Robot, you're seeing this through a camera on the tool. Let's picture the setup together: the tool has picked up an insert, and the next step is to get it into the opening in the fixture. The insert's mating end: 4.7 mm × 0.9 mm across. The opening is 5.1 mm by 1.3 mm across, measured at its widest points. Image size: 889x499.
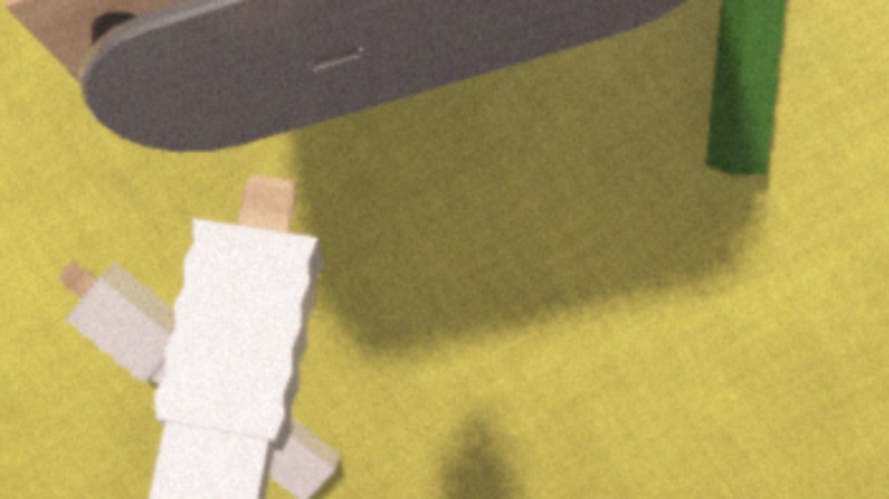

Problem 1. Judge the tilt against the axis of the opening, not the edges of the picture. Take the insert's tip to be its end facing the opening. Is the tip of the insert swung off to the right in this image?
Yes.

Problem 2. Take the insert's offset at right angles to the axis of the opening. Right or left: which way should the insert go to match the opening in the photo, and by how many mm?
Right, 7 mm

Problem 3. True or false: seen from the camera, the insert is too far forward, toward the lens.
False

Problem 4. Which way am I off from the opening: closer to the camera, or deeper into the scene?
Deeper into the scene.

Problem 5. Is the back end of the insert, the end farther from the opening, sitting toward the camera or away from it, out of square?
Away from it

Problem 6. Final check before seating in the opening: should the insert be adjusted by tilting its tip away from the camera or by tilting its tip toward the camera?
It should be adjusted by tilting its tip 13° away from the camera.
